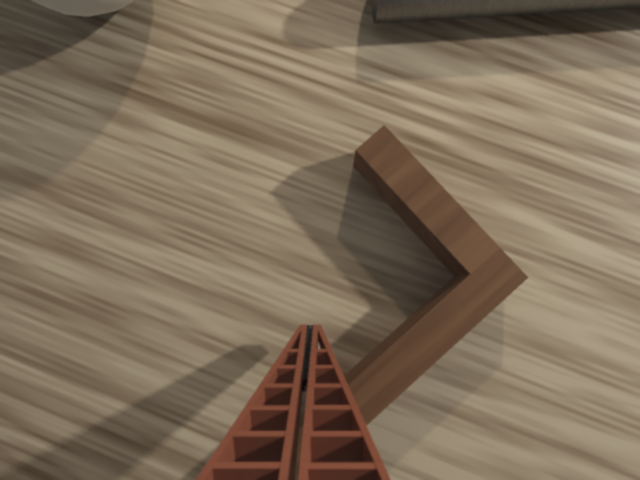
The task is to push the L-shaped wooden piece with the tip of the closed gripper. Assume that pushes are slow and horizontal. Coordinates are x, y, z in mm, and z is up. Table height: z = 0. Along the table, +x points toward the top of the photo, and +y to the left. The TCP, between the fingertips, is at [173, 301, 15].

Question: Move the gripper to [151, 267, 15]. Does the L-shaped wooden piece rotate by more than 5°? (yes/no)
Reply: yes

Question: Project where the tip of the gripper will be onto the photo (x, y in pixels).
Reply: [399, 390]

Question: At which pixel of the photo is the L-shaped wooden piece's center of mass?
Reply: [402, 307]

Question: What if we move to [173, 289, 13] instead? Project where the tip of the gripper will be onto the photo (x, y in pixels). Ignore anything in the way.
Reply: [340, 329]
